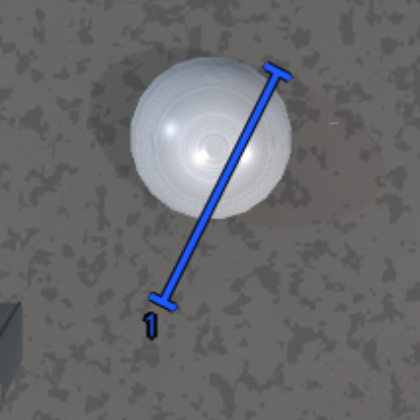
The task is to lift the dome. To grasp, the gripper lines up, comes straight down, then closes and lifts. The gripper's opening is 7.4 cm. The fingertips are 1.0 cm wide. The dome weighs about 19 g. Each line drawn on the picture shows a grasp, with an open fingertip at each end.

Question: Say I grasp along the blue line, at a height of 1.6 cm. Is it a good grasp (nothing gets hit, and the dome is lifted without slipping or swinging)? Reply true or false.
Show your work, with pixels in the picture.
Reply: Open fingertips: (162, 302) and (277, 71)
Way in: clear.
The fingers overlap it by 0.9 cm from their tips.
They meet a corner or a slope.
That's too steep for friction to hold.
Answer: false
